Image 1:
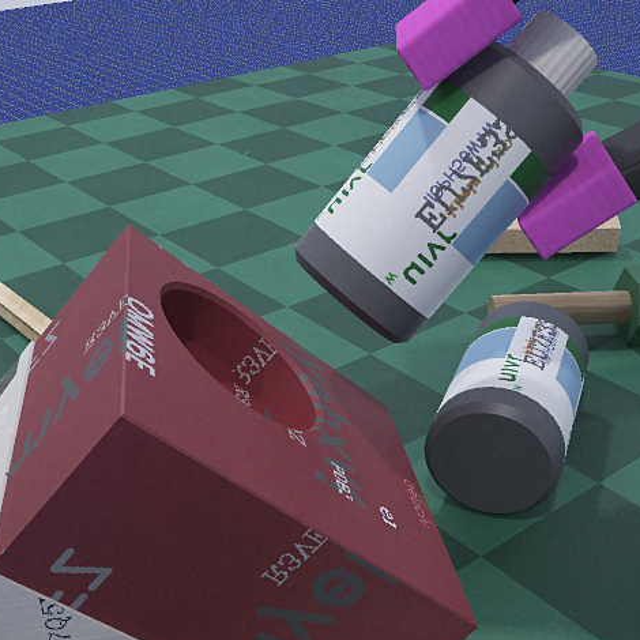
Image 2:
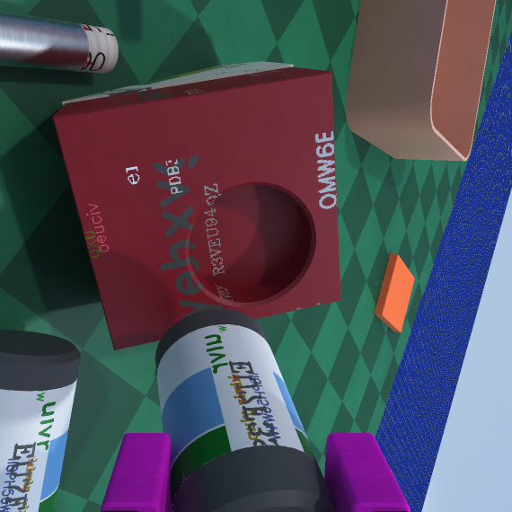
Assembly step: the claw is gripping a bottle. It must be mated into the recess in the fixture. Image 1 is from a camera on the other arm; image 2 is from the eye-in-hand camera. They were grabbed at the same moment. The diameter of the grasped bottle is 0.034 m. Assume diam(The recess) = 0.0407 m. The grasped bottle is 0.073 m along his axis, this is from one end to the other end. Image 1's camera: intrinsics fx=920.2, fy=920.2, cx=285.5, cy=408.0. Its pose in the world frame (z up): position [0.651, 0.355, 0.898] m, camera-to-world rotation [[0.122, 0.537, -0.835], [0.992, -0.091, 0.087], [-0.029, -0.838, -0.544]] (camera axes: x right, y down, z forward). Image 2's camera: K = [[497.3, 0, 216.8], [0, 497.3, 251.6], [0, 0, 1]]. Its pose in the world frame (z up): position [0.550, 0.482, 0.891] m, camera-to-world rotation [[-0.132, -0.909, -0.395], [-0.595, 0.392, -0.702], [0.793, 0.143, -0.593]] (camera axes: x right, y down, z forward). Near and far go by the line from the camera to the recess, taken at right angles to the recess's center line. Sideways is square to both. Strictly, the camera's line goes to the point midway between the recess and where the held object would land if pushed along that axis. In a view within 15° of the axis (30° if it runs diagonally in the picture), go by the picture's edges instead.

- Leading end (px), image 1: (346, 300)
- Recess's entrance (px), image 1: (244, 354)
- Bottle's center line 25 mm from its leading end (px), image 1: (418, 214)
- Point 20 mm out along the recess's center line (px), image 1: (308, 283)
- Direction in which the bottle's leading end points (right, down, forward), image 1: [-0.63, 0.75, 0.21]
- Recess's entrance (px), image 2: (252, 247)
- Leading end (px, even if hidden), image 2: (210, 349)
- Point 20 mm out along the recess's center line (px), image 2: (269, 273)
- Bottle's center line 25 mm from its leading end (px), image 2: (227, 413)
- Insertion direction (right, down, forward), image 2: [-0.18, -0.37, 0.91]
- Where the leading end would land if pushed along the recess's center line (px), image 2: (202, 323)
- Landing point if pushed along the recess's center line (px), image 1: (300, 349)

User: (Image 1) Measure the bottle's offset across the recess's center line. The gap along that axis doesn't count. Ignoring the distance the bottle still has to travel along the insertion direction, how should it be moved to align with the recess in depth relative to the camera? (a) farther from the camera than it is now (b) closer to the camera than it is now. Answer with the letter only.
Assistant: b

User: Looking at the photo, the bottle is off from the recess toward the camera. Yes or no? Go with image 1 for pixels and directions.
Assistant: No

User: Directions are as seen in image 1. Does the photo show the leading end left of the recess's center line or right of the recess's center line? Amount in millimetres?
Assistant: 8 mm right

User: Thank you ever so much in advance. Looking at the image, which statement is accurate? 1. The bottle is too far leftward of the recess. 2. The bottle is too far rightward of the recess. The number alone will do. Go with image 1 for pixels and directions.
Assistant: 2

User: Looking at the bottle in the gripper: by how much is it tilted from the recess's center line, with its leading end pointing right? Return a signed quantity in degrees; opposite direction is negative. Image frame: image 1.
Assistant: 3

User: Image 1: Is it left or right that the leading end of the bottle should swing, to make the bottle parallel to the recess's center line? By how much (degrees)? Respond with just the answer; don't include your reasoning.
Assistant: 3° left

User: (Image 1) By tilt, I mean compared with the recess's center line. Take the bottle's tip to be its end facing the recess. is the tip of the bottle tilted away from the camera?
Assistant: no

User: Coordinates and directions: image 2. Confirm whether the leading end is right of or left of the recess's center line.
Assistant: Left

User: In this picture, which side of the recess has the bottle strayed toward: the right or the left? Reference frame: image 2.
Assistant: It has strayed toward the left.
